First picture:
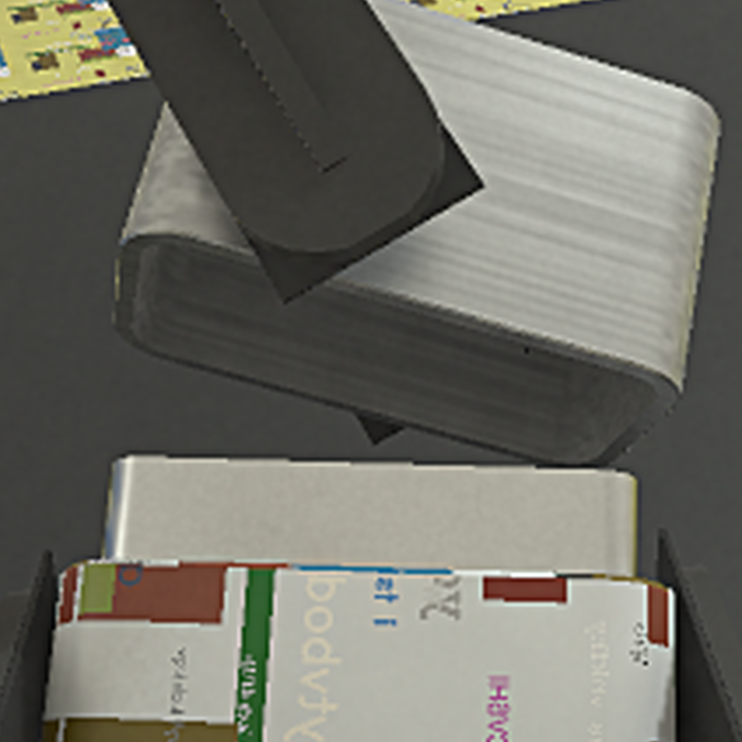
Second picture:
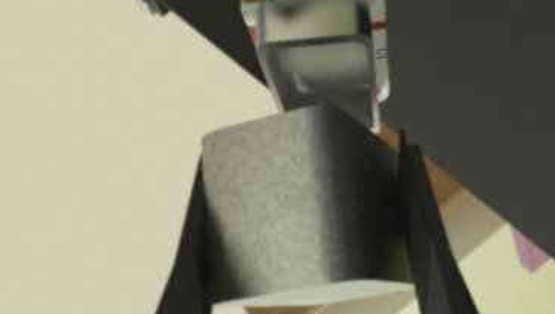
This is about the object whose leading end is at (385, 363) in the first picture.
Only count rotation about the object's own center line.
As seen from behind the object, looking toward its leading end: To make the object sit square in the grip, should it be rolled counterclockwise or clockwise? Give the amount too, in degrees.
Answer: Clockwise, 22°

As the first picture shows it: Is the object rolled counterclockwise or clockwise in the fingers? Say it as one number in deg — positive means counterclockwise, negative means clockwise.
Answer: -22

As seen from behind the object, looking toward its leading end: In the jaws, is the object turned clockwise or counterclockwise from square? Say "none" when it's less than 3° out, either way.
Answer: Counterclockwise

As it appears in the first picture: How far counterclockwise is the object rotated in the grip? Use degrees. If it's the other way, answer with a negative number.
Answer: -22
